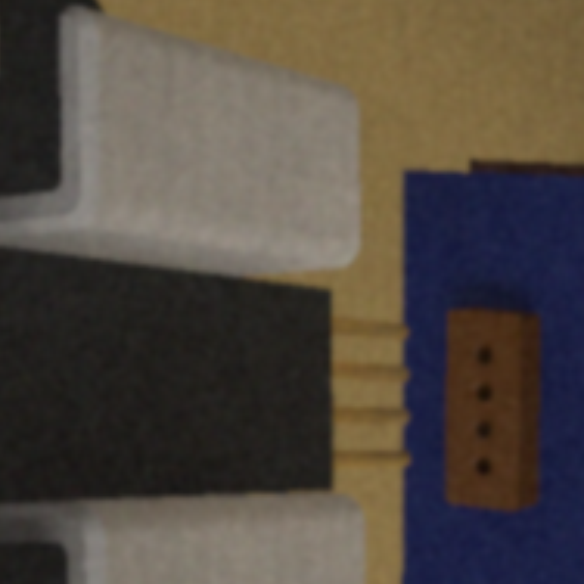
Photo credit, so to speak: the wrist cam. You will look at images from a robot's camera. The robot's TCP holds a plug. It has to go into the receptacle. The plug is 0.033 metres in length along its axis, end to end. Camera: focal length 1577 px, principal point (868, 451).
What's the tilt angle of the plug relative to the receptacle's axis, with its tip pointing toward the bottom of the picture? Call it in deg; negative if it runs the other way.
8

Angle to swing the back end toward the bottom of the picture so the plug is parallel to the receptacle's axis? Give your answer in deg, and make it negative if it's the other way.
8

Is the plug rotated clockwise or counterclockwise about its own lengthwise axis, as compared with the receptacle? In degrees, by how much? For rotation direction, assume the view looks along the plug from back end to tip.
7° counterclockwise

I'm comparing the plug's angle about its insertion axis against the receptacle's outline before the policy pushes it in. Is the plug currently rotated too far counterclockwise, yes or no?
Yes.

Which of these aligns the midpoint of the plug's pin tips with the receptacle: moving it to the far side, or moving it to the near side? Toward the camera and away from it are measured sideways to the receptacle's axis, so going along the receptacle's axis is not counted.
far side

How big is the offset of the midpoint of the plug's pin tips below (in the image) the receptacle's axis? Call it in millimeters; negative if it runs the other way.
-1.9

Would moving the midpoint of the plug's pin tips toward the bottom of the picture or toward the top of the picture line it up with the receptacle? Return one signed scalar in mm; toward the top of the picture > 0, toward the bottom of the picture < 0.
-1.9

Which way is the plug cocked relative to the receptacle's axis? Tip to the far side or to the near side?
near side

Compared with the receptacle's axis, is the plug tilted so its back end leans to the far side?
yes
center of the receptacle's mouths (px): (482, 410)
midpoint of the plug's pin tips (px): (402, 395)
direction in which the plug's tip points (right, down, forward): [0.39, 0.00, 0.92]
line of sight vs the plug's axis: 40°
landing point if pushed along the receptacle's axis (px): (509, 377)
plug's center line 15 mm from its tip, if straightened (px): (225, 423)
